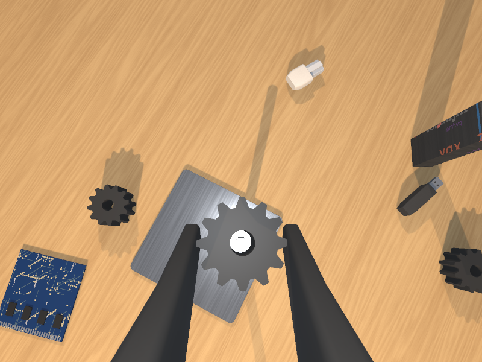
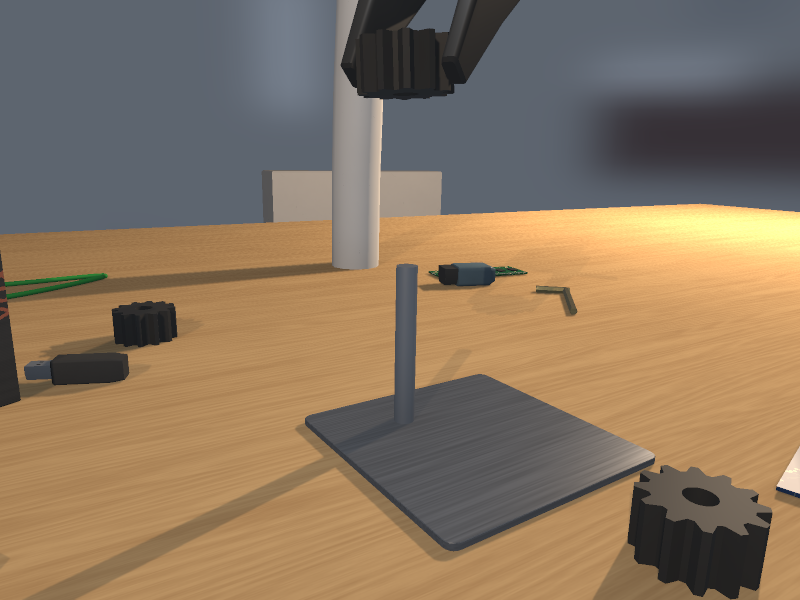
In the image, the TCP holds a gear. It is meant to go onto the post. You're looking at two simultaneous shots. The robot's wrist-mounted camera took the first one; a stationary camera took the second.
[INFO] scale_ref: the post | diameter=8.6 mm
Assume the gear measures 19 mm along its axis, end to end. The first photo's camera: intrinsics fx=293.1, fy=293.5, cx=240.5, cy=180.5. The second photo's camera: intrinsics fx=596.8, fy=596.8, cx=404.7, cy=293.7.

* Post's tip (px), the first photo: [240, 244]
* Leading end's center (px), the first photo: [240, 241]
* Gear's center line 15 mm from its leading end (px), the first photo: [242, 242]
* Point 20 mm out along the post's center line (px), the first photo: [240, 245]
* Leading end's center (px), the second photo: [405, 94]
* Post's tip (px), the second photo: [407, 265]
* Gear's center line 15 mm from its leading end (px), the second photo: [404, 50]
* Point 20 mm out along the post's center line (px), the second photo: [408, 214]
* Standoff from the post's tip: 64.2 mm
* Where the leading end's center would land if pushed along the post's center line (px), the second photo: [402, 267]
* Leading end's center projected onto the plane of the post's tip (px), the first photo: [240, 238]
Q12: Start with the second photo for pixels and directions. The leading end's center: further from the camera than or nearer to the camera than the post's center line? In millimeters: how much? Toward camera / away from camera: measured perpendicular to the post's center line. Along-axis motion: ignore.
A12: Nearer, 3.7 mm
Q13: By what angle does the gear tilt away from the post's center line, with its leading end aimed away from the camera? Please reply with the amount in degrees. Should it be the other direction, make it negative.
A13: -1.4
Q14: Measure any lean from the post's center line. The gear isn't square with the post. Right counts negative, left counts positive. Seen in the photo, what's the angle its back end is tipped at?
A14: 2.4°
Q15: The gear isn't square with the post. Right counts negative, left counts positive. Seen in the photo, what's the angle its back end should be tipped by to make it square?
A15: -2.4°
